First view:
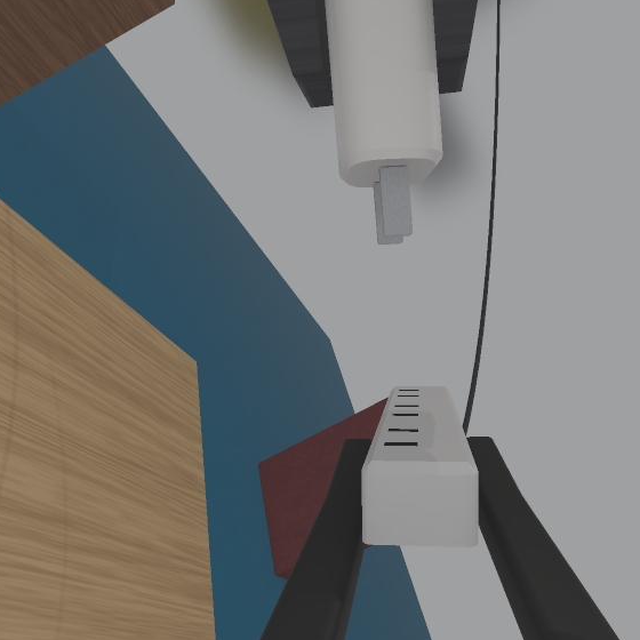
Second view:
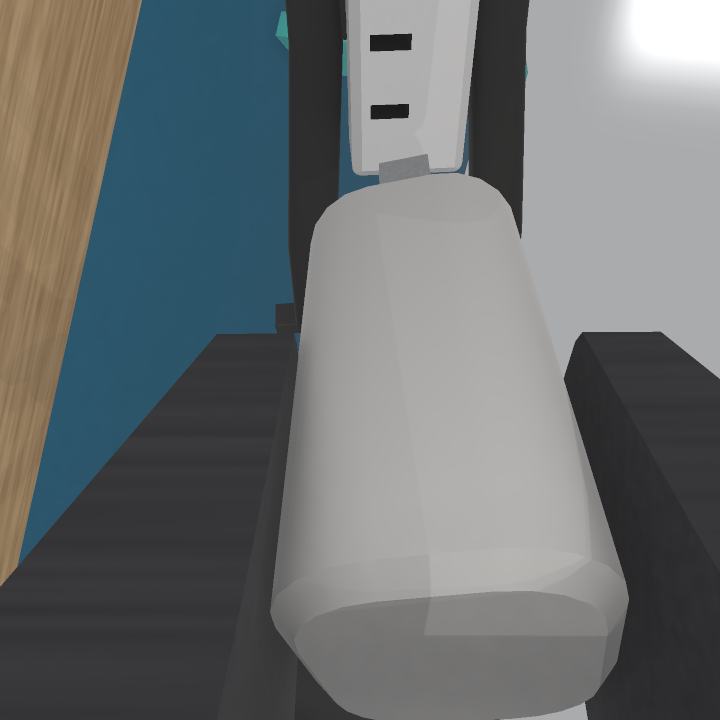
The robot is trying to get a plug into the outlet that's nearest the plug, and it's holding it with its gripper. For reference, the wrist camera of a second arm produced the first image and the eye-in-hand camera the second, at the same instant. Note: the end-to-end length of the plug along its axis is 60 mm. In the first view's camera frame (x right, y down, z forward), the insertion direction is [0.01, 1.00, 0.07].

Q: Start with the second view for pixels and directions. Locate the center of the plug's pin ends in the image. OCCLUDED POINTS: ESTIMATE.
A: (411, 205)
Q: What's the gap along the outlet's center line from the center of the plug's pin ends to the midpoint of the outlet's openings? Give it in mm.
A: 46.9 mm
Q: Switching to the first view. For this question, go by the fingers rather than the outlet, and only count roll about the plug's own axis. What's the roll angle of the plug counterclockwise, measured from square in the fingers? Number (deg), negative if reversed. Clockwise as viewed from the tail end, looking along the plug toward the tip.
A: 12
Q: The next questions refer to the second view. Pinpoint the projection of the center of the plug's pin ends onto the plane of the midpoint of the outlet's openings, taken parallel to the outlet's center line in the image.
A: (382, 77)
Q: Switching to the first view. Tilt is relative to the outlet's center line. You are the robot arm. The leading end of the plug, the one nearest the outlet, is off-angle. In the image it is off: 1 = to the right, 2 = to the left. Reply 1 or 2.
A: 1
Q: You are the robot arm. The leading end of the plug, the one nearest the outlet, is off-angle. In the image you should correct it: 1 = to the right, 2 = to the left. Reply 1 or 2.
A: 2
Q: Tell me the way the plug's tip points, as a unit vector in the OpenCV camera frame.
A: [0.08, 0.99, 0.08]
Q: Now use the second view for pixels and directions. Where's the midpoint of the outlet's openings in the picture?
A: (390, 78)
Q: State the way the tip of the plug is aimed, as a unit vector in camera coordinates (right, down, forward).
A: [0.01, -0.71, 0.71]
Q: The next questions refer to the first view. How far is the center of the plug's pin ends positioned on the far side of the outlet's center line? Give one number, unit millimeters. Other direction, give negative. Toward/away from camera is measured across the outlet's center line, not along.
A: 0.3
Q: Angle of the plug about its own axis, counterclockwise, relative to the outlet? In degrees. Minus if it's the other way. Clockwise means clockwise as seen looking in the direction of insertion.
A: 12
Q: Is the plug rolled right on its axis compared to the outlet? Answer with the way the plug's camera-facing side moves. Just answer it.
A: yes
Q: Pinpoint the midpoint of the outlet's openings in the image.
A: (402, 436)
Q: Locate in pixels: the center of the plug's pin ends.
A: (394, 240)
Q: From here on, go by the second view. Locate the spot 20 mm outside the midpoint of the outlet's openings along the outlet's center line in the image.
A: (401, 122)
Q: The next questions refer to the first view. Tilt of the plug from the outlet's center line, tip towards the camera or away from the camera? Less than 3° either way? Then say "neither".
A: neither
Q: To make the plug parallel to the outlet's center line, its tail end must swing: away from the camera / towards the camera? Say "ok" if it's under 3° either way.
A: ok
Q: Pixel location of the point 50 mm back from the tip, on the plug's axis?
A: (377, 18)
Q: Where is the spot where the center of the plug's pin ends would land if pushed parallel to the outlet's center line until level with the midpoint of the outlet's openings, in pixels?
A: (395, 436)
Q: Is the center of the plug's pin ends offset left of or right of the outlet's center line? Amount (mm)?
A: left, 1.5 mm
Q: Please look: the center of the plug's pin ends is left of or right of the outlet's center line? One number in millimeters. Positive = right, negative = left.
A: -1.5
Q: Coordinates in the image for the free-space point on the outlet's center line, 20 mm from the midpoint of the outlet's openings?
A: (401, 354)
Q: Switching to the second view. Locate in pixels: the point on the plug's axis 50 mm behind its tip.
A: (443, 539)
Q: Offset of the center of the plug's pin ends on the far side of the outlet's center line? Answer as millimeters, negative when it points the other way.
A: -0.6
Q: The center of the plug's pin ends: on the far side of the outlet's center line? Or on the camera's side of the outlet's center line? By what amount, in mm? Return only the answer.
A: camera's side, 0.6 mm
